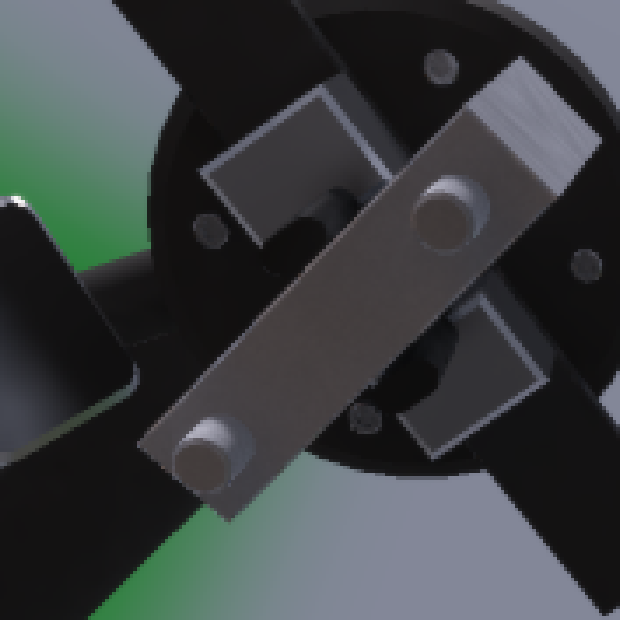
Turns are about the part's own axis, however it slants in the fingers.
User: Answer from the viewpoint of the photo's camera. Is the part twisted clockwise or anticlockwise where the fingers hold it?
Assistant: Anticlockwise

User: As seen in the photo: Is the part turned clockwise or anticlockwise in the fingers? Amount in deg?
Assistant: 10 degrees anticlockwise

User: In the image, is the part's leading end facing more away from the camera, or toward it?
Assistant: Toward

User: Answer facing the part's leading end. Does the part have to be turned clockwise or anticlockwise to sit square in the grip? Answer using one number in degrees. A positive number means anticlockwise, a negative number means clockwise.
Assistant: -10
